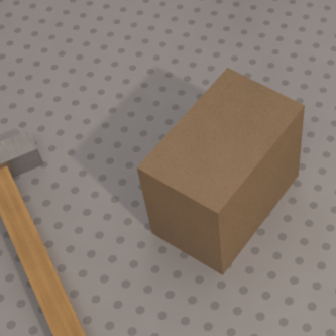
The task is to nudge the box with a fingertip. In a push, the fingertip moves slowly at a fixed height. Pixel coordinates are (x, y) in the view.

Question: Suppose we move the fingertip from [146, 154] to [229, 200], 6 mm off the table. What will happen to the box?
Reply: It slides along with almost no turn.
